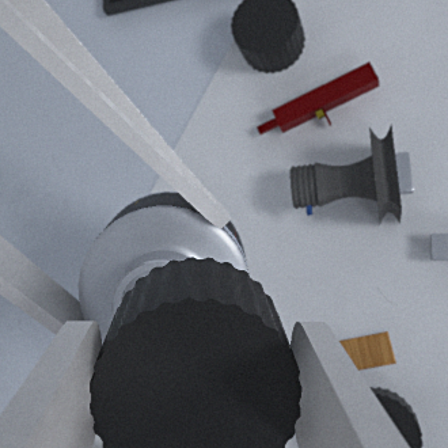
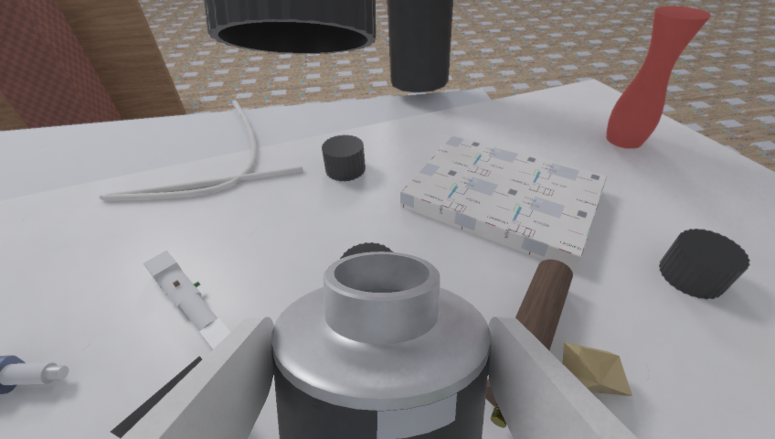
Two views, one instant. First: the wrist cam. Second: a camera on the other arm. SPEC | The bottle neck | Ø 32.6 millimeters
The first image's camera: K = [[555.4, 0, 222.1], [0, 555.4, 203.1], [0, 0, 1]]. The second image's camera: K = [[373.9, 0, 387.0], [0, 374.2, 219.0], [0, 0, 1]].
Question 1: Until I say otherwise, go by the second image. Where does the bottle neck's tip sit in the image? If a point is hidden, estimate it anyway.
(381,271)
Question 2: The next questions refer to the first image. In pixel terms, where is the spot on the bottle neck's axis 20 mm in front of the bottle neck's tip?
(154,332)
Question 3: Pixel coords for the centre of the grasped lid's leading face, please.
(197,339)
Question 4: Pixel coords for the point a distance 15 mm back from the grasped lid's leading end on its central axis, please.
(196,371)
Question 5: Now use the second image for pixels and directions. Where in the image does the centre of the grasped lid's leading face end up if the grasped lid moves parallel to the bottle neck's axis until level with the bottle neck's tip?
(308,272)
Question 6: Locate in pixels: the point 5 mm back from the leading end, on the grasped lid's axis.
(294,16)
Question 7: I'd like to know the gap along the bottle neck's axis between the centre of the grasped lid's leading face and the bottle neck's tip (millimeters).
59
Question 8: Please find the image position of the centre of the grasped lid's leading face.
(296,40)
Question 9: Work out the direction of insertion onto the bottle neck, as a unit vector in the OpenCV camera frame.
[-0.01, 0.96, 0.27]
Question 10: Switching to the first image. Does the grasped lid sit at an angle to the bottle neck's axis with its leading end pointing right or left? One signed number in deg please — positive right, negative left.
-1.4
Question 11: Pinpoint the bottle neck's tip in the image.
(160,307)
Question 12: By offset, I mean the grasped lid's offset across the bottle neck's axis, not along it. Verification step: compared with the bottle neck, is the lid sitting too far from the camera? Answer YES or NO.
NO
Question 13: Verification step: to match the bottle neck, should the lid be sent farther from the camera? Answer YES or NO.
YES
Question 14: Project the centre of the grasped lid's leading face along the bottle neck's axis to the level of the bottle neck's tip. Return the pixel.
(202,263)
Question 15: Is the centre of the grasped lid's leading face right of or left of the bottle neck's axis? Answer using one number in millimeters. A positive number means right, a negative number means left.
11
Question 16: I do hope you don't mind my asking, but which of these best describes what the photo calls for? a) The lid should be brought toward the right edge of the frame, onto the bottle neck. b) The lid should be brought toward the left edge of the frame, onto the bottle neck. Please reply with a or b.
b
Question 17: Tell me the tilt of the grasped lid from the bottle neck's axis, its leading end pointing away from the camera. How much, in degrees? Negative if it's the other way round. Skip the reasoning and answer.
0.4
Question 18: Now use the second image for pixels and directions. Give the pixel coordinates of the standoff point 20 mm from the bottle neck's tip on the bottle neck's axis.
(382,201)
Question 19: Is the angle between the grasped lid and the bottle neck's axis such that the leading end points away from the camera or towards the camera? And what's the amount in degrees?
1.0° towards
